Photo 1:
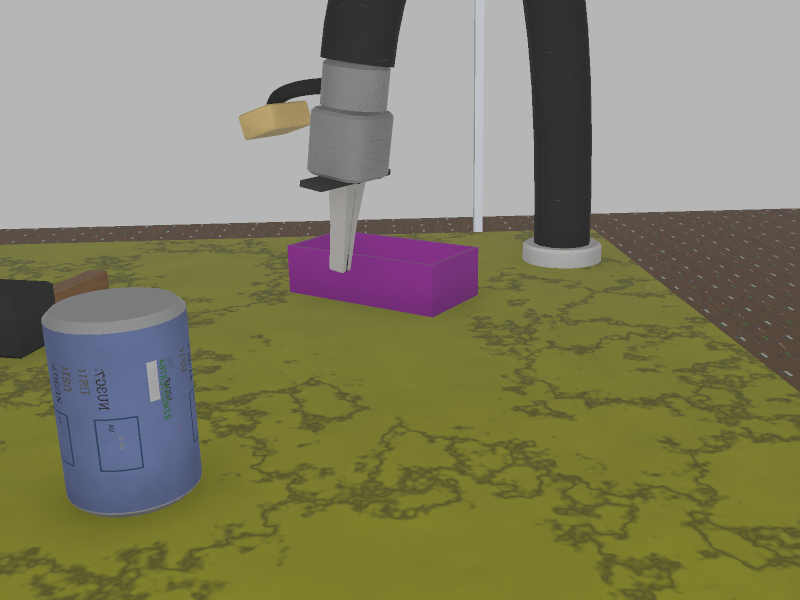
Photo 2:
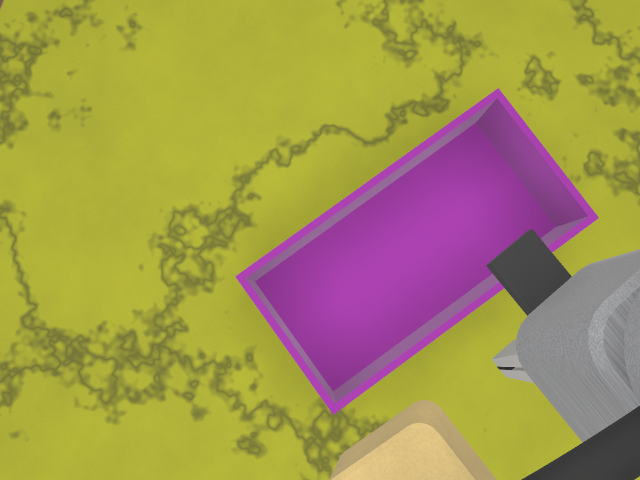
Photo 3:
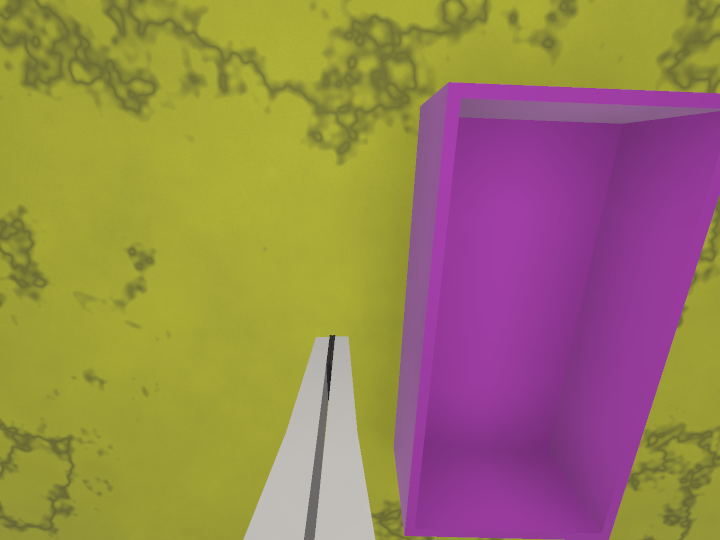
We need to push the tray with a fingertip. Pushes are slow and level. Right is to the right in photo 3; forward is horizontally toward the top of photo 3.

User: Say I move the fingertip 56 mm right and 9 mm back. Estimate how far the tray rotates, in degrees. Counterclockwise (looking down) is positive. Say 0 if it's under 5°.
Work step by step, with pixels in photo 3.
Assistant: The push goes from [333, 351] to [480, 371].
In photo 3, it goes mostly right.
The center of mass is at [509, 320]. Projected to the push's height, it's at [535, 347].
The push's line passes below the center of mass.
Pushing right, below the center of mass, turns it counterclockwise.
Answer: 8

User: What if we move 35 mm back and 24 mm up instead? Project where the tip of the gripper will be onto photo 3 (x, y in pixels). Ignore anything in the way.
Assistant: [330, 479]

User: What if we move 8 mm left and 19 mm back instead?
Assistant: [314, 394]

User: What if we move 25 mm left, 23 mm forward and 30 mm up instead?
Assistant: [232, 333]

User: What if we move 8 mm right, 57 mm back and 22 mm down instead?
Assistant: [356, 433]

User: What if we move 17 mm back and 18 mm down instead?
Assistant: [336, 364]

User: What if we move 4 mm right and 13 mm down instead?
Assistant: [345, 335]
